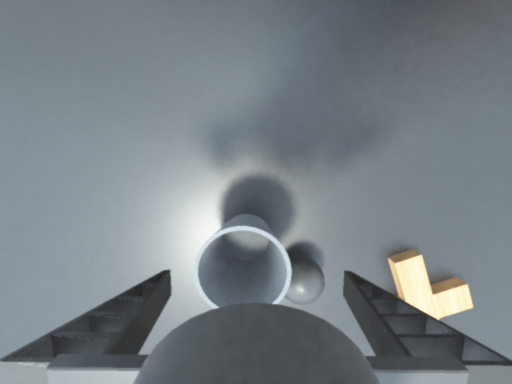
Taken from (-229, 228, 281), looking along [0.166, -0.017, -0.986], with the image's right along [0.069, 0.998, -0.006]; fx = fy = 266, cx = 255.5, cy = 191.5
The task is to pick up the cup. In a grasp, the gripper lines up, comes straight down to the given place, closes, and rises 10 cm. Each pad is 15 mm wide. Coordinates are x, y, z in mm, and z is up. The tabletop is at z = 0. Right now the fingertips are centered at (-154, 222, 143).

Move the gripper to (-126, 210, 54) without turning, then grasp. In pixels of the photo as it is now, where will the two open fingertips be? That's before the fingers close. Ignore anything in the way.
(193, 262) and (298, 263)

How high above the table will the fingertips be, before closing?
54 mm

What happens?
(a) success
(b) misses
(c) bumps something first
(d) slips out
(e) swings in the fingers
a
